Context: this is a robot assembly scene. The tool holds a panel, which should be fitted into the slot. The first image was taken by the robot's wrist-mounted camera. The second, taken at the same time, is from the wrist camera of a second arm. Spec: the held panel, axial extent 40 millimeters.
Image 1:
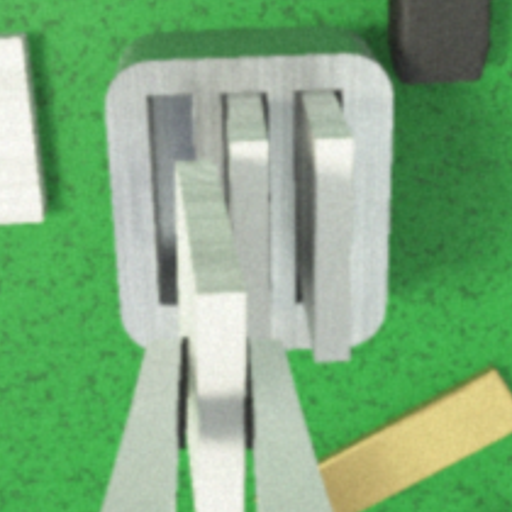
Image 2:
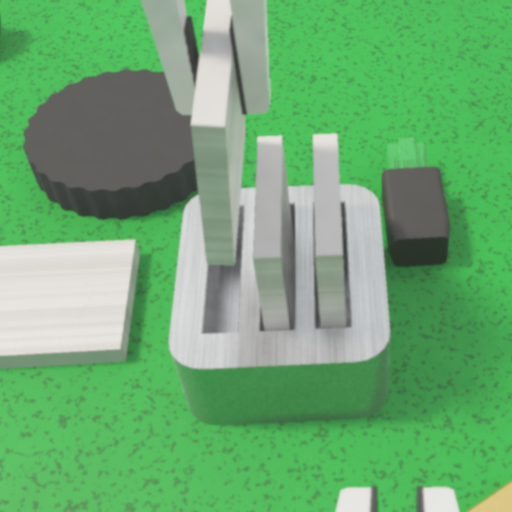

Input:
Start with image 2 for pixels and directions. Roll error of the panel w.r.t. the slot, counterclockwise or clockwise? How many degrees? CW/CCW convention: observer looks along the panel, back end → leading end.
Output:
Clockwise, 1 degree

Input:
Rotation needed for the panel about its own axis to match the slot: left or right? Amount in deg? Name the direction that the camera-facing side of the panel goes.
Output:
Right, 1 degree

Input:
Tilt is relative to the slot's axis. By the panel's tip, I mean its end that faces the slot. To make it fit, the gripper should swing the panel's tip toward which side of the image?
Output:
Right

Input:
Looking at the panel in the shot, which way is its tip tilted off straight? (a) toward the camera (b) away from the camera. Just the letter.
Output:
b

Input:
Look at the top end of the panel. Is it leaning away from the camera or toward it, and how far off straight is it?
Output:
Toward the camera, 5 degrees

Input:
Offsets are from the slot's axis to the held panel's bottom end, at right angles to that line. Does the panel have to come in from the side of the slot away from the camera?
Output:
No
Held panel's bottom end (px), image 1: x=196, y=272
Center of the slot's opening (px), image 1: x=174, y=205
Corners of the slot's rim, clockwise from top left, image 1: x=146, y=97, x=192, y=95, x=201, y=305, x=159, y=306
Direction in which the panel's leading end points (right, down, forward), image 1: [-0.08, -0.42, 0.90]
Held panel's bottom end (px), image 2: x=227, y=195
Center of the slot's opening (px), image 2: x=224, y=265
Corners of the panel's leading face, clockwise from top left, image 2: x=220, y=131, x=245, y=133, x=234, y=265, x=206, y=264
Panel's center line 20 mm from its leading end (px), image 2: x=222, y=129
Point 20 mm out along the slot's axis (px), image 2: x=212, y=207
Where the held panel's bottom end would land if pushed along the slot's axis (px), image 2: x=241, y=269
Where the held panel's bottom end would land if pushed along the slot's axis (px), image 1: x=198, y=212
